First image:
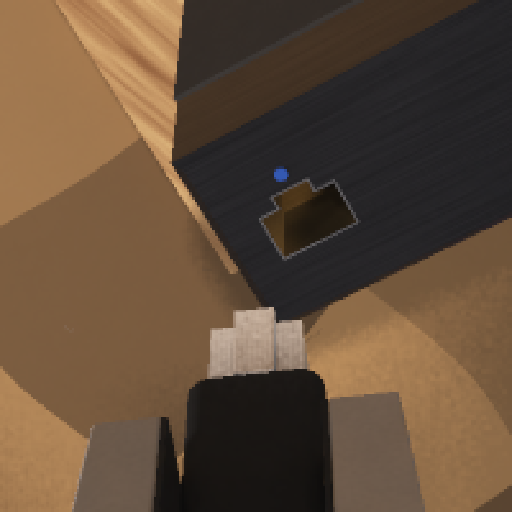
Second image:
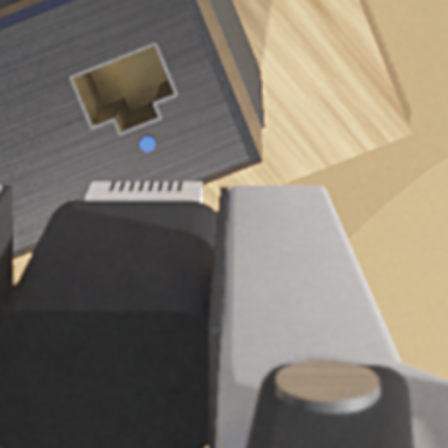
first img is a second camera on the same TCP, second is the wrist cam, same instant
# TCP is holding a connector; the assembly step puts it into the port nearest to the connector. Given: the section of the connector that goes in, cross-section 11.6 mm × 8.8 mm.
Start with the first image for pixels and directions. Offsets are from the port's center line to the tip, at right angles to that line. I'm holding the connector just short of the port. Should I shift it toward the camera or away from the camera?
I should shift it away from the camera.
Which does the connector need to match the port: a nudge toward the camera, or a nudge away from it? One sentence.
It needs a nudge away from the camera.
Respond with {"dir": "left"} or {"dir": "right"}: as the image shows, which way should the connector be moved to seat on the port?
{"dir": "right"}
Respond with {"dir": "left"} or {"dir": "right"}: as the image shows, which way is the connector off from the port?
{"dir": "left"}
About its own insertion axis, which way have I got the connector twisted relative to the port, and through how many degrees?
Clockwise, through 22 degrees.
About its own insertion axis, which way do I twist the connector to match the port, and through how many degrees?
Counterclockwise, through 22 degrees.
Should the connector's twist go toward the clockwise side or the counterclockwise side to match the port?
counterclockwise
